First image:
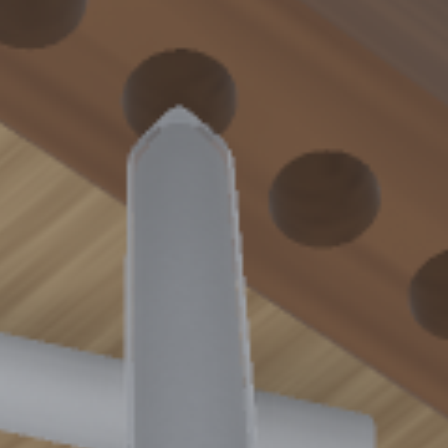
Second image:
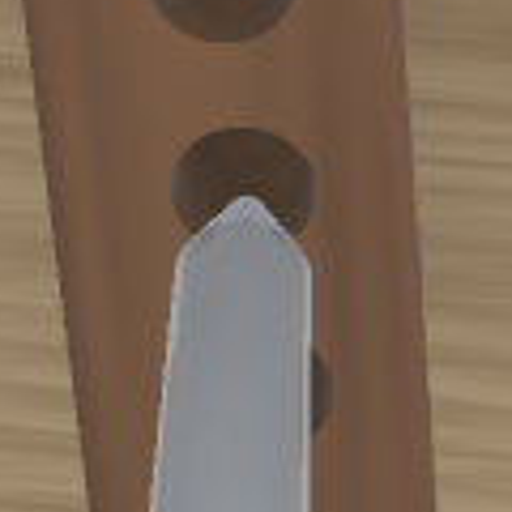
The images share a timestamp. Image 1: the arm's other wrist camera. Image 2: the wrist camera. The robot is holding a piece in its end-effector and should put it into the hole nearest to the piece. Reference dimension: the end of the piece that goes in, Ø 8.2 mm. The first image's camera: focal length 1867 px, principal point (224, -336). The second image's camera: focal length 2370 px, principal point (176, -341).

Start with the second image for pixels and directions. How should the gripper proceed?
It's lined up and straight, so slide it straight in.
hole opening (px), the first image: (179, 100)
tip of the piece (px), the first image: (178, 118)
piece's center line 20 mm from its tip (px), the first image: (184, 270)
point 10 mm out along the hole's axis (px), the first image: (182, 169)
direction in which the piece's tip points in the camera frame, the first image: [-0.04, -0.31, 0.95]
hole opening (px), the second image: (243, 191)
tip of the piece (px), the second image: (246, 209)
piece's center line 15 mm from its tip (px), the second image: (238, 357)
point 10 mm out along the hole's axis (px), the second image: (237, 283)
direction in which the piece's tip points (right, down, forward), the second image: [0.06, -0.34, 0.94]
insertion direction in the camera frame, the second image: [0.06, -0.34, 0.94]
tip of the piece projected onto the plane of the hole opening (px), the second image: (248, 190)
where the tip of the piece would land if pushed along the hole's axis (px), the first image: (178, 103)
